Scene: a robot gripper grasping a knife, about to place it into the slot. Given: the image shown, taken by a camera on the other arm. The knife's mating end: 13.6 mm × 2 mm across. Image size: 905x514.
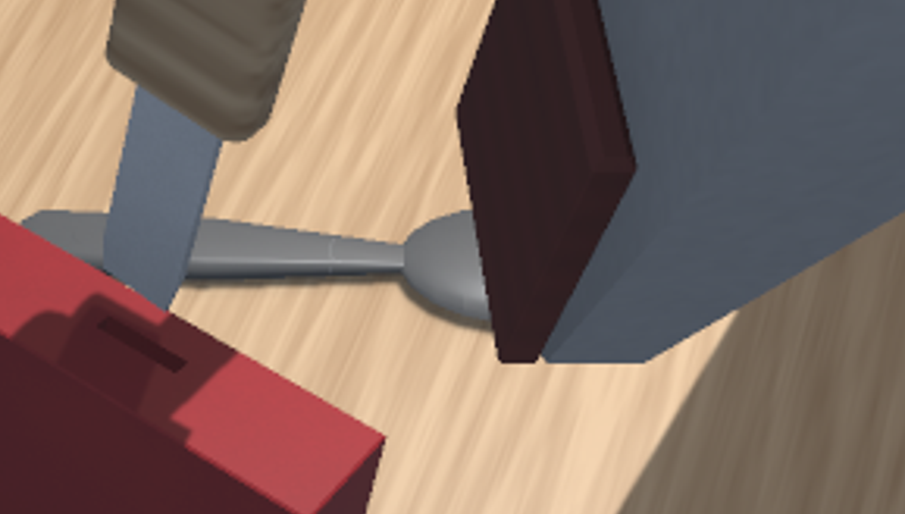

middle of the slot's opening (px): (141, 344)
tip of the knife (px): (136, 288)
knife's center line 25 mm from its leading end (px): (162, 183)
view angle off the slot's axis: 45°
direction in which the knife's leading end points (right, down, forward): [-0.08, 0.62, 0.78]
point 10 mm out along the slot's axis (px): (147, 296)
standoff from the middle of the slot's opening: 4.6 mm
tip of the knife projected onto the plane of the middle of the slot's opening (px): (133, 310)
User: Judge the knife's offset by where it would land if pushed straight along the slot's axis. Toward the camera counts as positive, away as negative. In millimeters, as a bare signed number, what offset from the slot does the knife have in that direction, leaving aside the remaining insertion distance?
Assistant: -7.0
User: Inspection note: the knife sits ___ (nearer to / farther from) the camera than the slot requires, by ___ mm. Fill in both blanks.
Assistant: Farther from, 7.0 mm
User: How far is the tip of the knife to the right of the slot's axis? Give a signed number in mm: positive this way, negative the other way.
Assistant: -1.9
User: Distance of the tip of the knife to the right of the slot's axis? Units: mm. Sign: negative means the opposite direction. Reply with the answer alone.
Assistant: -1.9
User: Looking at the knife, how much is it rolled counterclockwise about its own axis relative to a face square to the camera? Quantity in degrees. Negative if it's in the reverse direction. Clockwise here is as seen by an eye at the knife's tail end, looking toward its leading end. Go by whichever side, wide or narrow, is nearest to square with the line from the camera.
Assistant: -26
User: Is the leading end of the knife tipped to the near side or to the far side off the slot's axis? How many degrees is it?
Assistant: 9° to the far side
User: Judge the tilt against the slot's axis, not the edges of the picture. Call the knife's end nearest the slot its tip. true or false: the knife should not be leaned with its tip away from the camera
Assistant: true
